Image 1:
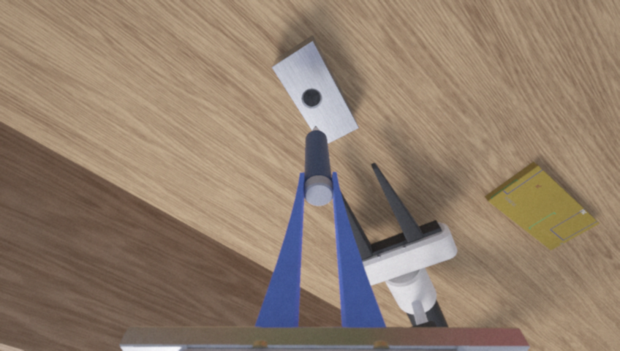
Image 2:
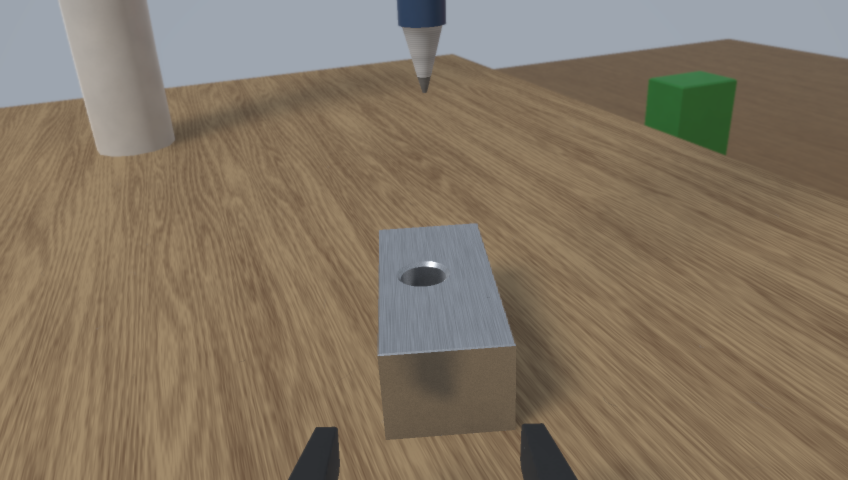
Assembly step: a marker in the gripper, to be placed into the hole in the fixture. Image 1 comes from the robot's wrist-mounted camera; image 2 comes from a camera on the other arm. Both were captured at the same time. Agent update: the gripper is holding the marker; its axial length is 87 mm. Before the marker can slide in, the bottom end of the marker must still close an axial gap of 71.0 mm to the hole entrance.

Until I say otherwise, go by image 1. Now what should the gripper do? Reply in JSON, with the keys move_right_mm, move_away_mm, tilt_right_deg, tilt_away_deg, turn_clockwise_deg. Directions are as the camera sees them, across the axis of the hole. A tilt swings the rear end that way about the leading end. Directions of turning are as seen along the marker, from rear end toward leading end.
{"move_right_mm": -3.5, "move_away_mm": 2.2, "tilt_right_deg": -1, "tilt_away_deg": 0, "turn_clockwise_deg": 0}
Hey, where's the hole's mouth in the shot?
(311, 98)
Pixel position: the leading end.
(315, 126)
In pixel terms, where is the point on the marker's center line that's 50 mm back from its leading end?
(317, 159)
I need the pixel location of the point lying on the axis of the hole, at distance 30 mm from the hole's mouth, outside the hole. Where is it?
(311, 110)
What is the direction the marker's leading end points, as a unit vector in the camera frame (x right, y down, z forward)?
[0.00, -0.57, 0.83]
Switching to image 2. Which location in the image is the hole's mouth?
(423, 273)
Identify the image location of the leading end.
(424, 92)
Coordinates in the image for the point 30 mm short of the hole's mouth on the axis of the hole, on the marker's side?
(419, 202)
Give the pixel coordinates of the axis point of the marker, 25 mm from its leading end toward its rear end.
(421, 17)
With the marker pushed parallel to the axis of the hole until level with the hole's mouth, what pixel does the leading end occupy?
(433, 272)
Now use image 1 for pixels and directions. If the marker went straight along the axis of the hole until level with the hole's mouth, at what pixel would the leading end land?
(315, 96)
